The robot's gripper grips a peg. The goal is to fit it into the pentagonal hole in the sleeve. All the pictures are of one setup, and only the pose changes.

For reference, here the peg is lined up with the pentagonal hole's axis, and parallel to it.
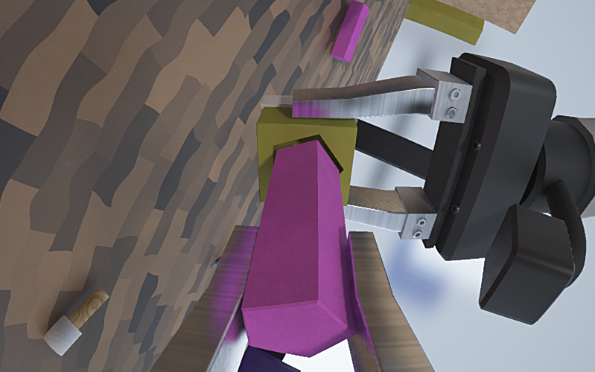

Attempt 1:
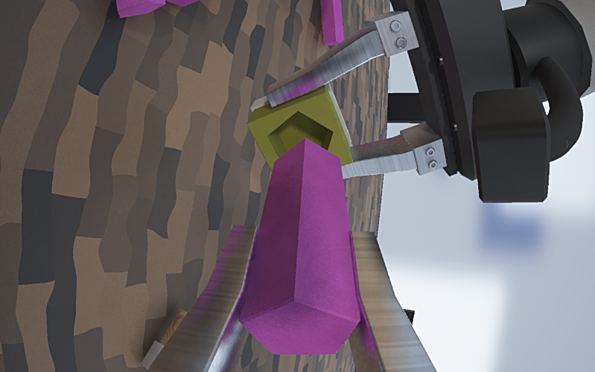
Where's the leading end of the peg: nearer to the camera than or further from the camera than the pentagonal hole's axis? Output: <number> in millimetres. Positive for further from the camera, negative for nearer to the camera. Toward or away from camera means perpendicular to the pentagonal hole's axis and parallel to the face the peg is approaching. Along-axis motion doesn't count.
1.3

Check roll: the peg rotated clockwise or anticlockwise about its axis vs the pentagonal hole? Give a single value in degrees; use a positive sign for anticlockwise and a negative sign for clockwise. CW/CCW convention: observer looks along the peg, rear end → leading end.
0

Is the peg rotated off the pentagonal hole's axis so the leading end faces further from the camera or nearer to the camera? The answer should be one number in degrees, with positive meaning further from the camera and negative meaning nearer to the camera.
0
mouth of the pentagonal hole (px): (301, 143)
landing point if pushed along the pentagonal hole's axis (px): (308, 146)

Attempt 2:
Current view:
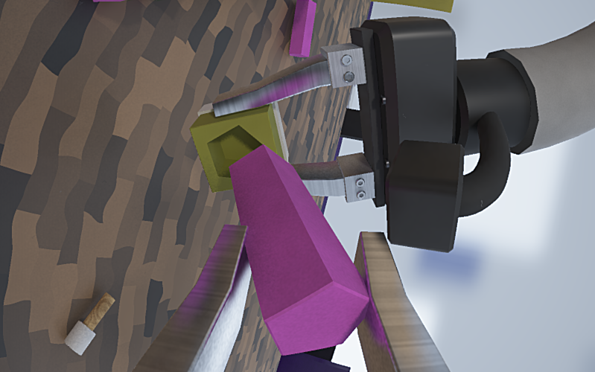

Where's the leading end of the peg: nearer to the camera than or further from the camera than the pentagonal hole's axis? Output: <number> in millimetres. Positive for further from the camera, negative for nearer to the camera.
-7.3

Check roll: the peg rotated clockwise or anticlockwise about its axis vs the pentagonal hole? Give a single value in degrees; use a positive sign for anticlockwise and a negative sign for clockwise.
0

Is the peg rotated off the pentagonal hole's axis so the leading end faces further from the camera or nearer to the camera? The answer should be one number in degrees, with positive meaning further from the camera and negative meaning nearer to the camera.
7
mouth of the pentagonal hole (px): (237, 155)
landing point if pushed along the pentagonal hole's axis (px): (265, 149)

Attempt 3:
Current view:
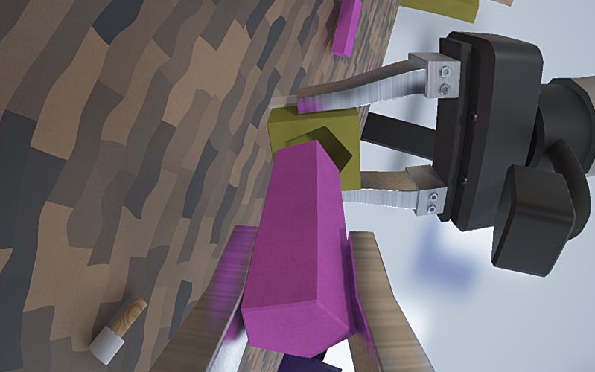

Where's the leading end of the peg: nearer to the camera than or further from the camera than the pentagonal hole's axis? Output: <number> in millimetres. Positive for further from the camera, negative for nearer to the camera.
-1.6

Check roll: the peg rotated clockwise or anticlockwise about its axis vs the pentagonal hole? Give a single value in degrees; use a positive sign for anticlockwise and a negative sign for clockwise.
-7

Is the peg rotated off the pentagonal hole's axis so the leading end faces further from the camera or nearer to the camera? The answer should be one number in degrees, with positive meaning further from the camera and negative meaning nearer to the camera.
0
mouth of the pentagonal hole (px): (316, 158)
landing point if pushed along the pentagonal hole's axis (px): (305, 155)

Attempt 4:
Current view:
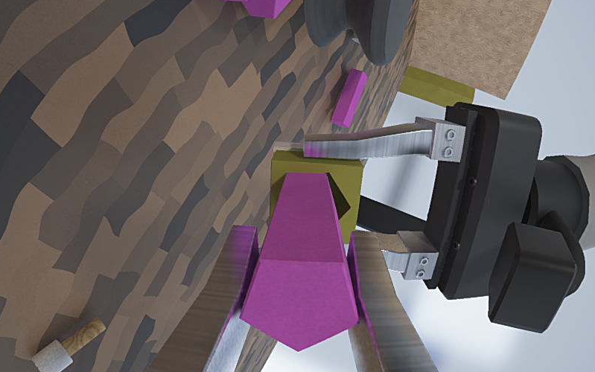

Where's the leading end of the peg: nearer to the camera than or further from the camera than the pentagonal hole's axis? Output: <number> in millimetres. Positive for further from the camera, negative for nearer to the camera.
-3.6

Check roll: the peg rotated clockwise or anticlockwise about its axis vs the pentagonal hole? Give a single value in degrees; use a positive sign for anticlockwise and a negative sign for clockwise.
-16

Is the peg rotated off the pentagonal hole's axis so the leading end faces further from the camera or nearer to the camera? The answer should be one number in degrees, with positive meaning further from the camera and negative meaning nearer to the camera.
3
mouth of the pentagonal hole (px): (314, 205)
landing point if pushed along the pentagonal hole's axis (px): (305, 197)

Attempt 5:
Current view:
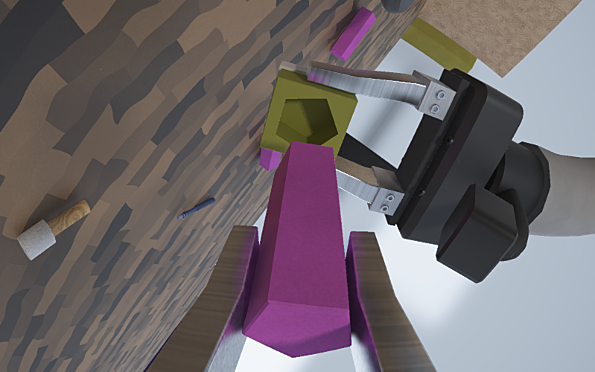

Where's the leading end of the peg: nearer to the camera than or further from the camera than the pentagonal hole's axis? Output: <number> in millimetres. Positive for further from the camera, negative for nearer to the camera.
7.9

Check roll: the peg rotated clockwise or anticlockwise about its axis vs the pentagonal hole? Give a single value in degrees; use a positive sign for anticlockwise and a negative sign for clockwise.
-10

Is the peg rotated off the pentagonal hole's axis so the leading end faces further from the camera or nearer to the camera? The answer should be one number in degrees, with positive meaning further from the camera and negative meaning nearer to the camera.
0
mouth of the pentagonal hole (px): (306, 124)
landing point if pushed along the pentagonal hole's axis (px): (309, 139)
